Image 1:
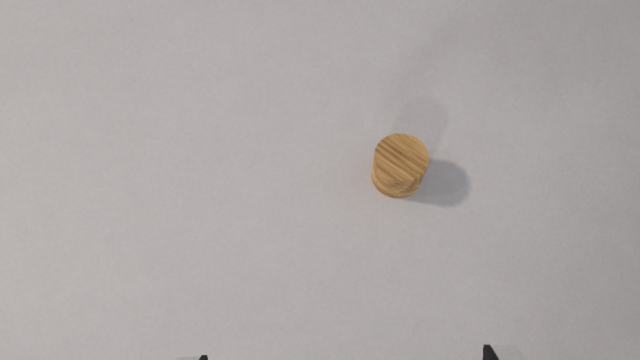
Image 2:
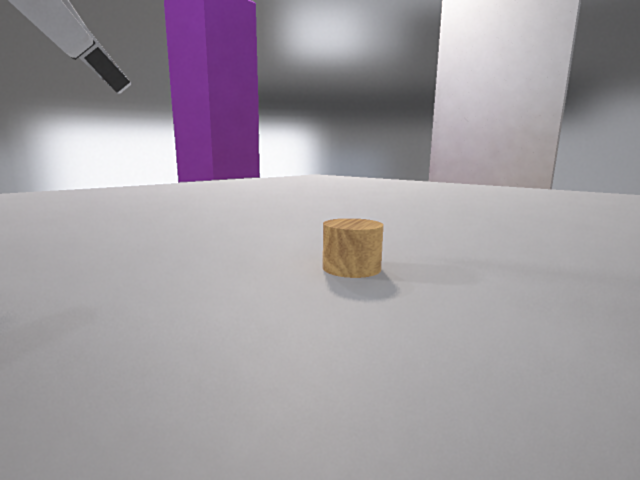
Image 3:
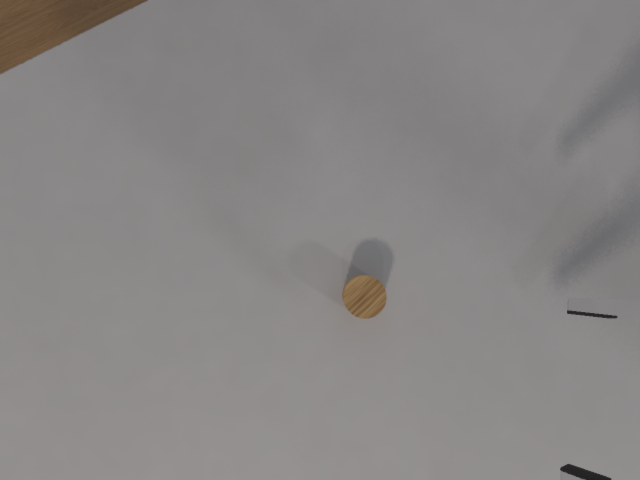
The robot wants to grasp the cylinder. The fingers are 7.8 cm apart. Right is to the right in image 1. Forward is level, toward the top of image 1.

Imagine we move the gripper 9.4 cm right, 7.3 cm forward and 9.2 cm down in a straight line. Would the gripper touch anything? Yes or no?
Yes
